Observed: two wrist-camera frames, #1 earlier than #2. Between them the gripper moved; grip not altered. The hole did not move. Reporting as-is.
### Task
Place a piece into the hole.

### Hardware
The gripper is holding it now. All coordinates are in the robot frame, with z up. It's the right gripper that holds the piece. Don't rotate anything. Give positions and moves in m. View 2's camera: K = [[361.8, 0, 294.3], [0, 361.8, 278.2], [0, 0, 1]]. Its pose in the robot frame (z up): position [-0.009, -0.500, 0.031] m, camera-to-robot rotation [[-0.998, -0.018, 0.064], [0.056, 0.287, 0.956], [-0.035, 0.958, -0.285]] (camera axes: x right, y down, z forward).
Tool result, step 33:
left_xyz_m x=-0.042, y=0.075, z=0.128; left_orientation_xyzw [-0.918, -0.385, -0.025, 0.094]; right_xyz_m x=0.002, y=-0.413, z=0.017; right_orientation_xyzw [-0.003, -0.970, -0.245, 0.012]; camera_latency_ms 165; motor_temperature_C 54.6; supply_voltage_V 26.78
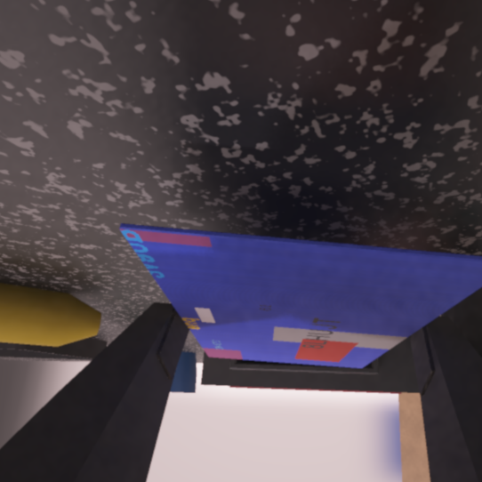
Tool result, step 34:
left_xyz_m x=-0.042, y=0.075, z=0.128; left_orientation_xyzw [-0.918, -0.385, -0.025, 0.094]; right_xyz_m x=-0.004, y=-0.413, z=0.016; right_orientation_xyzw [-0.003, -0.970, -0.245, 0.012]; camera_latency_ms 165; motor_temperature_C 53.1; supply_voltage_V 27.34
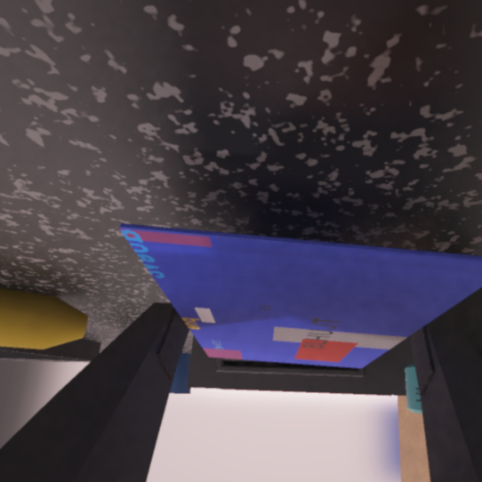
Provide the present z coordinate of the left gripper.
0.128
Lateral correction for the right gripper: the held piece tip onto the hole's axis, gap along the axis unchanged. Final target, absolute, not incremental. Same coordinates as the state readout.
x=-0.004, y=-0.413, z=0.016
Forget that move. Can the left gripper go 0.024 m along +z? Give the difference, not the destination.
x=0.000, y=0.000, z=0.024
